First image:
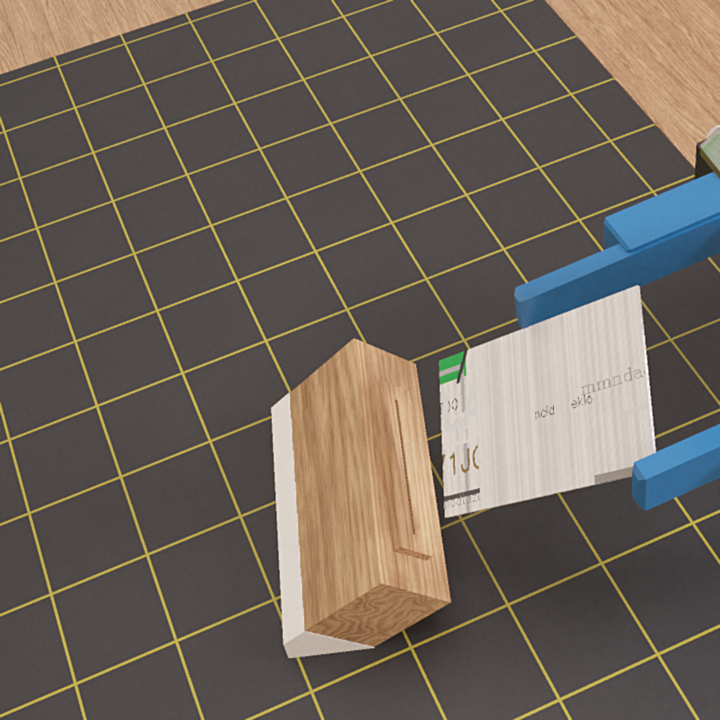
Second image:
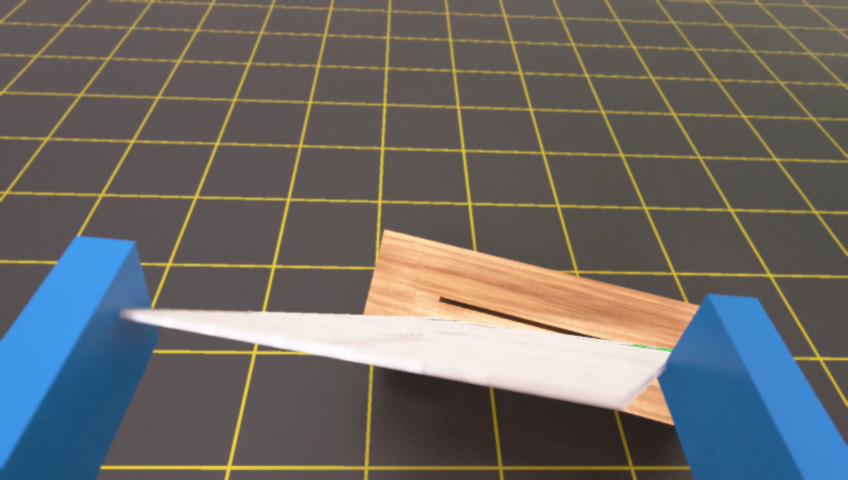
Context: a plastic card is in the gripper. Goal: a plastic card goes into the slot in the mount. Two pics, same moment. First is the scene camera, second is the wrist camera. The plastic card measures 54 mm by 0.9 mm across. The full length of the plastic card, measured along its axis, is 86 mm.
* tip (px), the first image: (442,437)
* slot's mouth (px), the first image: (405,464)
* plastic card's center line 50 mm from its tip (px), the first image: (552,404)
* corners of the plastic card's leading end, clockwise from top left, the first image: (438,364), (440,365), (446,513), (444,513)
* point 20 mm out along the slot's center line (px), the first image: (443,436)
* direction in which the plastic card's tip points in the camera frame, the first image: [-0.61, 0.25, 0.75]
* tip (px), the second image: (546,334)
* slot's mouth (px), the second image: (543,326)
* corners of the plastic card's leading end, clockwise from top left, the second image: (441,318), (673,348), (673,353), (441,321)
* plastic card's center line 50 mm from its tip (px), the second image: (459,338)
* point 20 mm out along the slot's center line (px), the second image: (547,334)
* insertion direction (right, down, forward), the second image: [0.16, 0.06, 0.99]
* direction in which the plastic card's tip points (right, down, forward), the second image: [0.44, 0.13, 0.89]
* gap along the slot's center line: 1.96 cm
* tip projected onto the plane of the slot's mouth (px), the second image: (542,326)
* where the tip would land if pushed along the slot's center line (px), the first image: (405,464)

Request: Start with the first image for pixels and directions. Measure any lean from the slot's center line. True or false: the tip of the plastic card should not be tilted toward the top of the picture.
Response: True

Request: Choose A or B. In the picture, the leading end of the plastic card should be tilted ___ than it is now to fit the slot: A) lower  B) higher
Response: A

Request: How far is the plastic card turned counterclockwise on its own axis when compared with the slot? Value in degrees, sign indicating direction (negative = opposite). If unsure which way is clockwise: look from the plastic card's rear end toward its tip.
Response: 8

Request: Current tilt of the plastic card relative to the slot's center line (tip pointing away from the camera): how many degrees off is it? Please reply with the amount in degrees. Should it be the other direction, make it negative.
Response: 12

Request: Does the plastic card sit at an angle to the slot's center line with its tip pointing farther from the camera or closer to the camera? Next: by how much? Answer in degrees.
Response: farther, 12°
